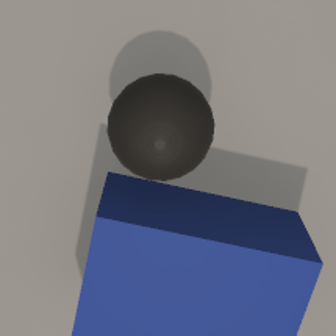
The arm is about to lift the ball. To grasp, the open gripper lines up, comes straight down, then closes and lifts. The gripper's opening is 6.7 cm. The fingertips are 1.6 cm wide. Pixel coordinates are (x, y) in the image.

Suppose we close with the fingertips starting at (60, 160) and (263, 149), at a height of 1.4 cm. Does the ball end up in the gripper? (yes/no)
yes
